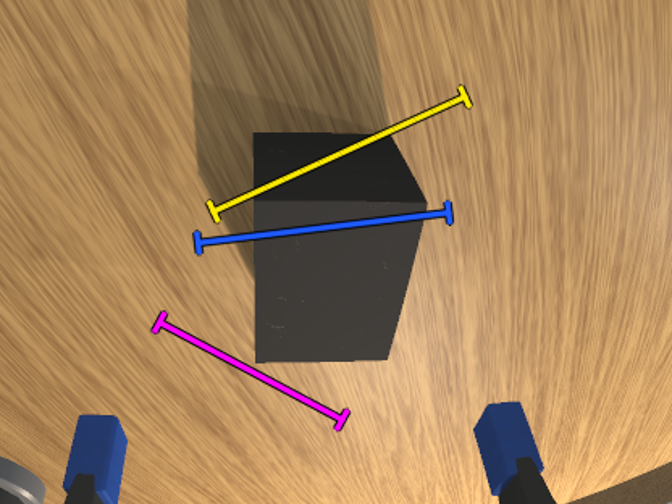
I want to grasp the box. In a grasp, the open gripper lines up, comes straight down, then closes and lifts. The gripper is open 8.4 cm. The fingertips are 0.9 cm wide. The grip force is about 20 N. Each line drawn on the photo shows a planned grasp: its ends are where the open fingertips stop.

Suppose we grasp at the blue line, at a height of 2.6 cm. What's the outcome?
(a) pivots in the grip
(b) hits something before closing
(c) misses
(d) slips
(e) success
e
